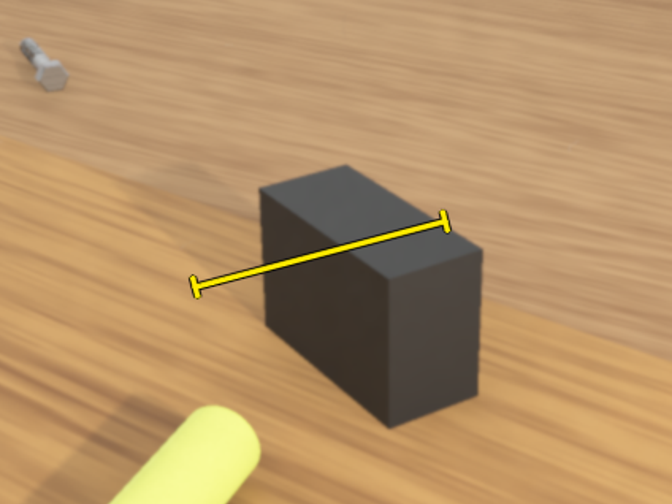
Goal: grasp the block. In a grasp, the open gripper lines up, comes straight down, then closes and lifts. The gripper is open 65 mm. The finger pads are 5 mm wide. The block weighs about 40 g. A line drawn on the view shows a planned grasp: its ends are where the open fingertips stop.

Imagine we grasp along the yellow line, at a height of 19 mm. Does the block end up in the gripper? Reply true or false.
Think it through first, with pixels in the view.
Open fingertips: (195, 287) and (445, 221)
Way in: clear.
The fingers overlap it by 17 mm from their tips.
Width at the pads: 23 mm
Once gripped, the pads press on it head-on.
Weight: about 40 g
Center of mass: (366, 290), 18 mm horizontally from the middle of where it's gripped
The pads can hold that.
Answer: true
